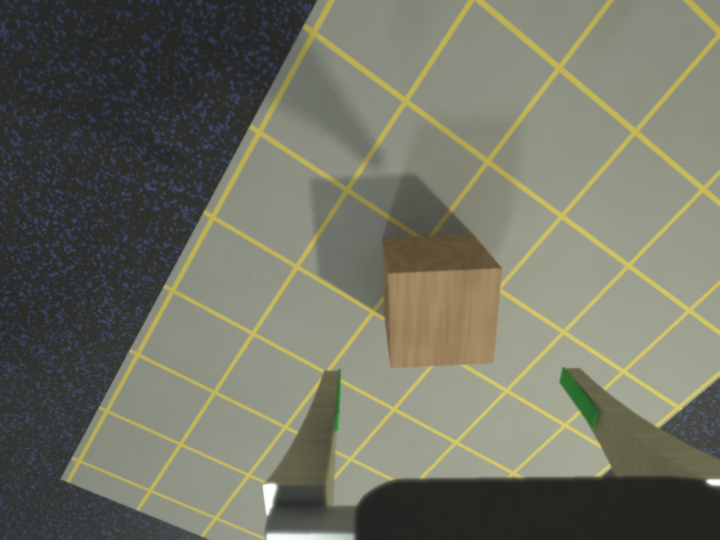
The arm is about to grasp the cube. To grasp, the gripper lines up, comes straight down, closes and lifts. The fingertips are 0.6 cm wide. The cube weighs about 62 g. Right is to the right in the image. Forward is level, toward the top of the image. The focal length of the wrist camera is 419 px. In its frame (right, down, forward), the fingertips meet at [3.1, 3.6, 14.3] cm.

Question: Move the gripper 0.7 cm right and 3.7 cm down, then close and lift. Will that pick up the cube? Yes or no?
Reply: No

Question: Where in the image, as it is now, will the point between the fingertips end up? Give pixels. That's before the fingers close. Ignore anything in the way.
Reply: [448, 322]

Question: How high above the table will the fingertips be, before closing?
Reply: 5.1 cm

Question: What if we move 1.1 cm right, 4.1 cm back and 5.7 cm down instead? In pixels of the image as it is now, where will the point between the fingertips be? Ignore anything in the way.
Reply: [441, 374]

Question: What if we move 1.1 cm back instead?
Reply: [448, 400]

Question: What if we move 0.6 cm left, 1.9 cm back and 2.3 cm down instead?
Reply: [420, 380]

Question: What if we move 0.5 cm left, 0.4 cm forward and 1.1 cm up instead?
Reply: [442, 385]

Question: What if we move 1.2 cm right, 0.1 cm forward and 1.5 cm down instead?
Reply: [475, 348]

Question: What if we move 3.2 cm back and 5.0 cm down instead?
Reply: [423, 366]

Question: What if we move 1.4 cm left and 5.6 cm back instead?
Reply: [403, 493]
